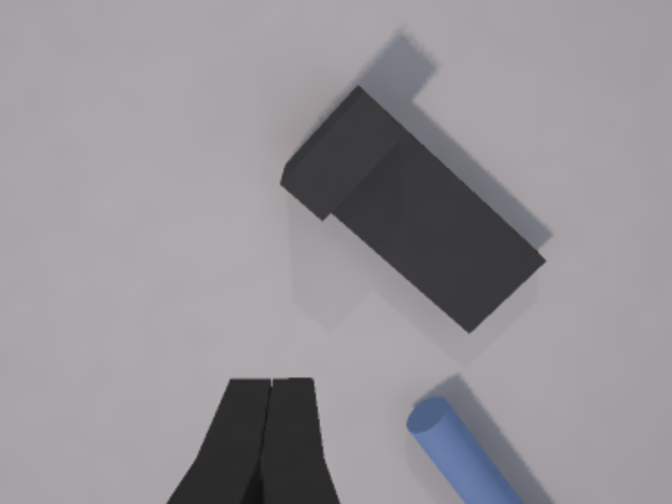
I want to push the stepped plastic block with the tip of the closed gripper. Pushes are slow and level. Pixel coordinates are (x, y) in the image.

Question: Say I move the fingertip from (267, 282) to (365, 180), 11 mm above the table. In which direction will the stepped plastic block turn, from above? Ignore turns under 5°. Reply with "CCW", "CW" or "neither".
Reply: CW
